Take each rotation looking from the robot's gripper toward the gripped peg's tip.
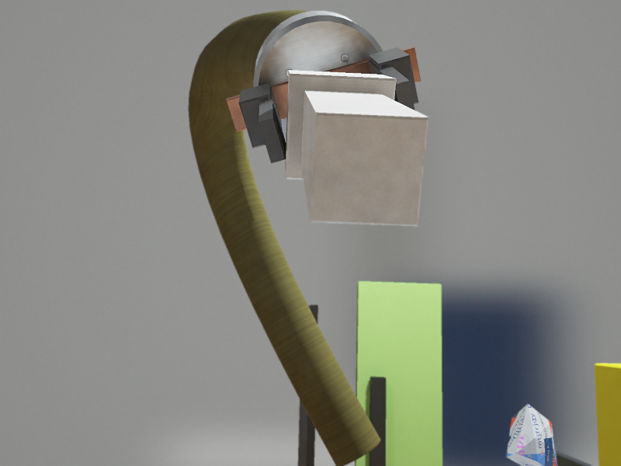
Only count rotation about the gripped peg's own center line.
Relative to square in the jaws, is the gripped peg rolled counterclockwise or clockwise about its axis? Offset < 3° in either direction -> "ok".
Counterclockwise
